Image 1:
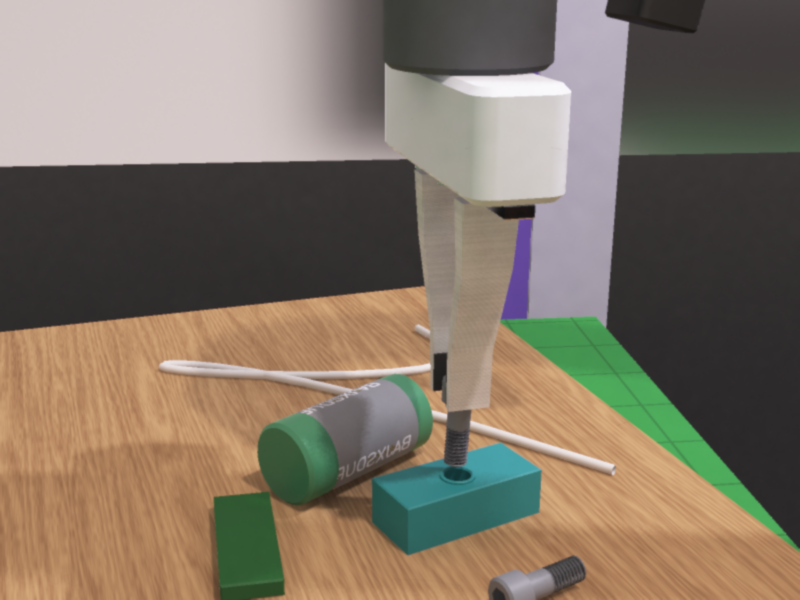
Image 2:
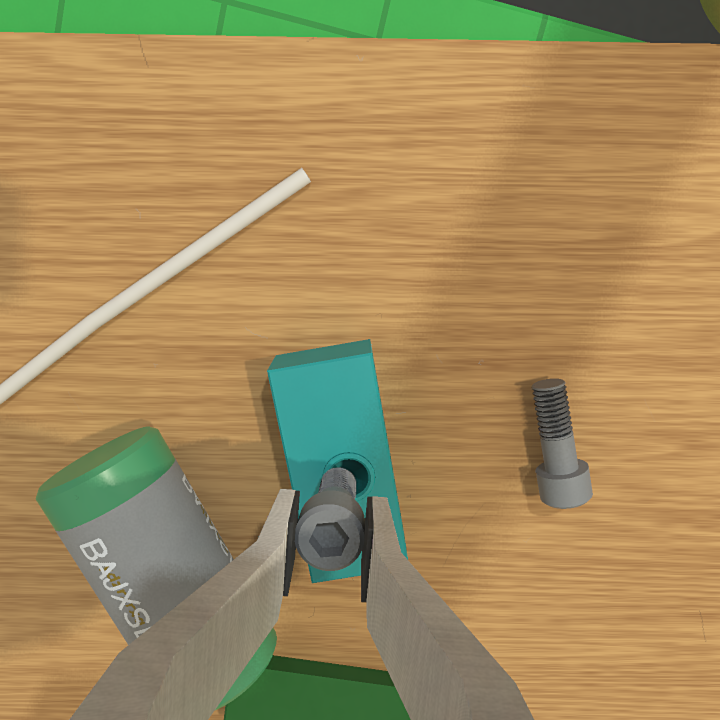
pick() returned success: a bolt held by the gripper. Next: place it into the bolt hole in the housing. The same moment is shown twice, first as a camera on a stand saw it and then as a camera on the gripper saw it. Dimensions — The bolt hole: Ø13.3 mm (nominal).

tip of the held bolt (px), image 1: (455, 462)
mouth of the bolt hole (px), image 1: (457, 473)
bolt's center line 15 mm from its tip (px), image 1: (457, 433)
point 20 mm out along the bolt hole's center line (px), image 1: (458, 436)
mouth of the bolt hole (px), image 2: (348, 478)
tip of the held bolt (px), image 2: (338, 484)
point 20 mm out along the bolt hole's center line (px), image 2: (347, 504)
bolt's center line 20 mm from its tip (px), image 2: (334, 506)
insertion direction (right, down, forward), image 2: [0.00, -0.22, 0.98]
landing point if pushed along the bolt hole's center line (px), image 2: (339, 478)
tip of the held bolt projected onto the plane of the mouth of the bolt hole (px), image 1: (454, 470)
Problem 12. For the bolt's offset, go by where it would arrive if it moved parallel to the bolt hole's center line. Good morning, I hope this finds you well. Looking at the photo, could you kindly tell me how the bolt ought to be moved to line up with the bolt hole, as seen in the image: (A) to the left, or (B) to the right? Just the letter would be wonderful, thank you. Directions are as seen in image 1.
B
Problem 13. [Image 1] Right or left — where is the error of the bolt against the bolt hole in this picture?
Left
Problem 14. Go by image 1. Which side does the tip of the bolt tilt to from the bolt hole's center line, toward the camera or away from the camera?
toward
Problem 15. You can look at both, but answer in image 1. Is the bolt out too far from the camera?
Yes
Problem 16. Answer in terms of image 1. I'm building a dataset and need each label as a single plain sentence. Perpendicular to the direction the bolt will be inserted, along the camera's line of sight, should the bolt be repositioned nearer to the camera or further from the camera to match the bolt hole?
It should be repositioned nearer to the camera.
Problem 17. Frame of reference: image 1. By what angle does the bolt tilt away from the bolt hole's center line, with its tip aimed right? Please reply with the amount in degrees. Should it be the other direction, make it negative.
-3
